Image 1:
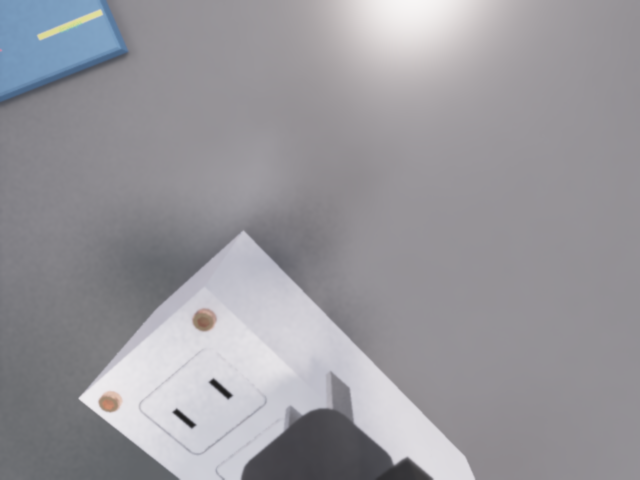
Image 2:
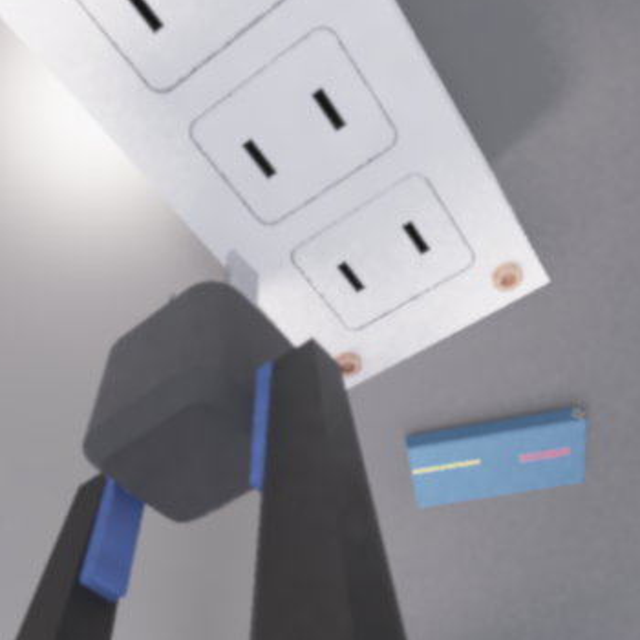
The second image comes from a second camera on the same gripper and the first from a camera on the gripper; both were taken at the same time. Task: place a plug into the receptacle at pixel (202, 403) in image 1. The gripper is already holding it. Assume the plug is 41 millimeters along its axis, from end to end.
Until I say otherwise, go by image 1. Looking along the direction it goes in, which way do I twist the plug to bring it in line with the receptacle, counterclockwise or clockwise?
Twist it 2.9° clockwise.
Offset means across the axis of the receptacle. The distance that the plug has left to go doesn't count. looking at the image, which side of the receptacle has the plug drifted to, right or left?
right
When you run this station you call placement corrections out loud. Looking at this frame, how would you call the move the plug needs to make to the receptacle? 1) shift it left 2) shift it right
1
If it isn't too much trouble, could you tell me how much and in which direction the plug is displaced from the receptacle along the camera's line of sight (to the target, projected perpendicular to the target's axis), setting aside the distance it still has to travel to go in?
11.1 mm toward the camera
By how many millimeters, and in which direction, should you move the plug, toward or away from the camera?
11.1 mm away from the camera
